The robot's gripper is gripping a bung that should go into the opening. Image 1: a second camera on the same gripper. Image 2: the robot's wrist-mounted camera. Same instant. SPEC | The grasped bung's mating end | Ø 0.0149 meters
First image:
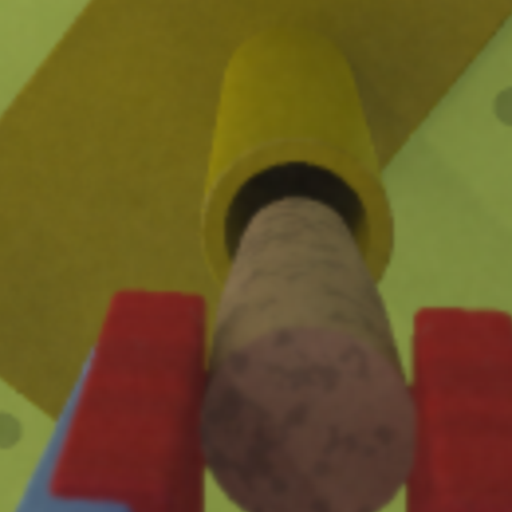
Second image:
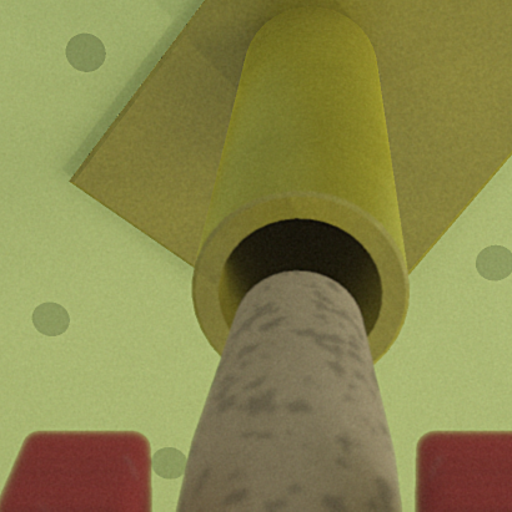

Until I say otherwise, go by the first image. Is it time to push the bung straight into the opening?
Yes. It's lined up and straight, so slide it straight in.
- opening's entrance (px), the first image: [296, 232]
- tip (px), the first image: [297, 253]
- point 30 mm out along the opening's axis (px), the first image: [302, 334]
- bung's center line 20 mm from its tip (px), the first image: [301, 323]
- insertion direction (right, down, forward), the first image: [0.10, -0.11, 0.99]
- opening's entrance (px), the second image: [300, 294]
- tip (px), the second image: [298, 330]
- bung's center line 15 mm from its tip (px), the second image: [294, 423]
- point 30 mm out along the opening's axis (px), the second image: [291, 485]
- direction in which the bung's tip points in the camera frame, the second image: [0.03, -0.26, 0.96]
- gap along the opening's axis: 7.1 mm
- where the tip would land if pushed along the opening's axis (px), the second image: [300, 294]
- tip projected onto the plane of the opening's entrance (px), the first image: [296, 232]
